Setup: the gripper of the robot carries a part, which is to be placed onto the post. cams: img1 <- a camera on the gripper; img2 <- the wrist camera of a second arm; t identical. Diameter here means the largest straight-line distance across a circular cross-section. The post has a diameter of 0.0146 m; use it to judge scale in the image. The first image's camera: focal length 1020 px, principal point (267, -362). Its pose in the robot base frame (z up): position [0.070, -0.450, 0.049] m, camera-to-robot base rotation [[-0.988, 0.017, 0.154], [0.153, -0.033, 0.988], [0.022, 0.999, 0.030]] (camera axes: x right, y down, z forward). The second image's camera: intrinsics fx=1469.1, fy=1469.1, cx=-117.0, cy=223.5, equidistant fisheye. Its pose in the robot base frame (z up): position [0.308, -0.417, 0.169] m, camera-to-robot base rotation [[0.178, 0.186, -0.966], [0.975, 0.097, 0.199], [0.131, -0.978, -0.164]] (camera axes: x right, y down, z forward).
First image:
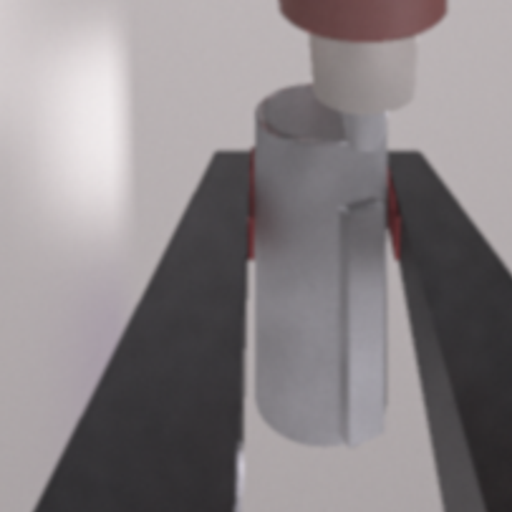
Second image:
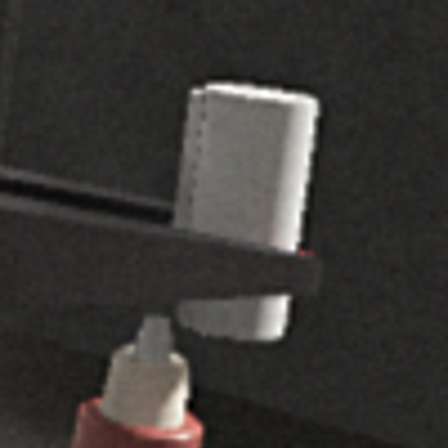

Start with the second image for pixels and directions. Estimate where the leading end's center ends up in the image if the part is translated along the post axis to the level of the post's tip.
(227, 333)

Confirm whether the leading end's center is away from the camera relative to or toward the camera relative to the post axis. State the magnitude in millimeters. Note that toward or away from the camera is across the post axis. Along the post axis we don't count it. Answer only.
Toward, 2.0 mm

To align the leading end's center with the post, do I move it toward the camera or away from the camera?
Away

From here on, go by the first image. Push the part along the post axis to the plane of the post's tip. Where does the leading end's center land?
(320, 102)

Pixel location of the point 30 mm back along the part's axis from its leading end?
(320, 325)

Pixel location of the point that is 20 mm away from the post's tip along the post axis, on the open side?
(368, 294)

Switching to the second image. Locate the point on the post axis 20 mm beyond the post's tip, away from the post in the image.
(177, 204)

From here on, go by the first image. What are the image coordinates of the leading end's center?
(320, 111)

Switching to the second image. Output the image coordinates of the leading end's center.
(228, 325)

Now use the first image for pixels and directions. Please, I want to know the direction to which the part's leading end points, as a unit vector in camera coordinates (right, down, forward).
[0.00, -1.00, 0.00]

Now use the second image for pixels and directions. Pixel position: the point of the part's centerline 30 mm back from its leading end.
(254, 151)

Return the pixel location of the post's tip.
(158, 318)

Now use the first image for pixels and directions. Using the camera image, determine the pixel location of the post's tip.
(365, 142)

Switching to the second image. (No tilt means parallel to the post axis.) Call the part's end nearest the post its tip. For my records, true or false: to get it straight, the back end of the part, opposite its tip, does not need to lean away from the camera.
False
